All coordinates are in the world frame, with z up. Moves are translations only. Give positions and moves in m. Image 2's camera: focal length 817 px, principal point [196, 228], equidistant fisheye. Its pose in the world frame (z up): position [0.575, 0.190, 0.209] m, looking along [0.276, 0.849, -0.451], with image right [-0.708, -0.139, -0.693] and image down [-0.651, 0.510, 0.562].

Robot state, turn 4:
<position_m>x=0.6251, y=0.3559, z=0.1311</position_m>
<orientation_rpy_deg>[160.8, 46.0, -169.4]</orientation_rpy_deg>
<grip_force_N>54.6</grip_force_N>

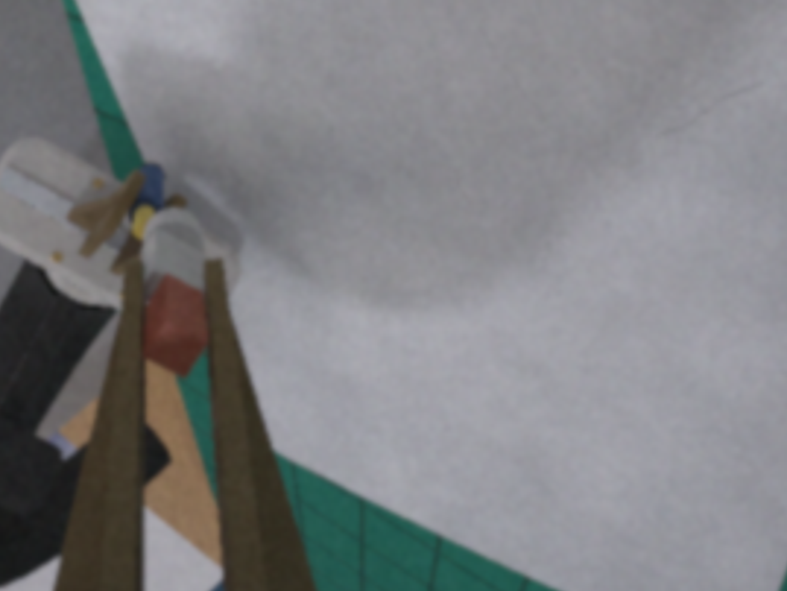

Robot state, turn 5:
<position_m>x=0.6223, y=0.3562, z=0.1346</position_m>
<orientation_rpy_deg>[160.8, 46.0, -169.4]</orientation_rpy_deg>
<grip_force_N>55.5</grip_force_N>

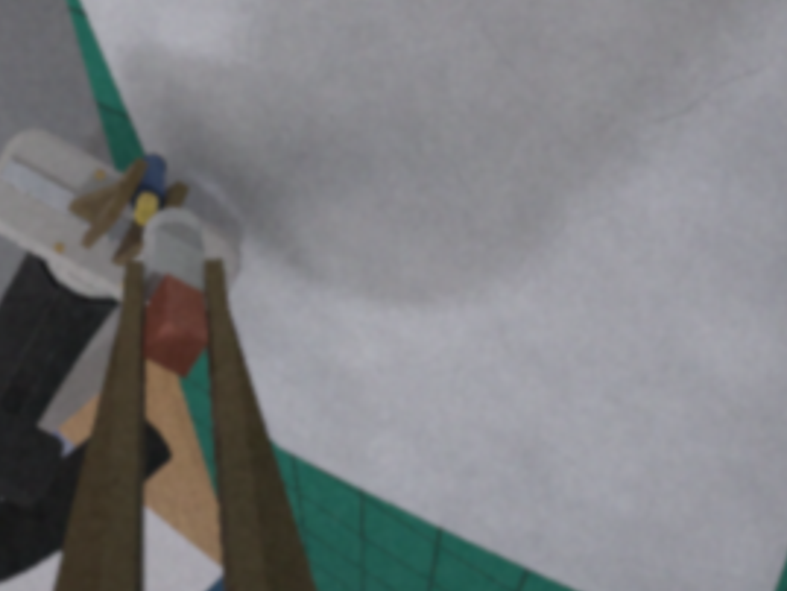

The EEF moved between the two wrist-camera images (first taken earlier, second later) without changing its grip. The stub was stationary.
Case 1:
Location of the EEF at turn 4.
x=0.6251, y=0.3559, z=0.1311

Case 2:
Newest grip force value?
55.5 N

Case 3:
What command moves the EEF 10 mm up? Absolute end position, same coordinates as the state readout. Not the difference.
x=0.6223, y=0.3562, z=0.1446
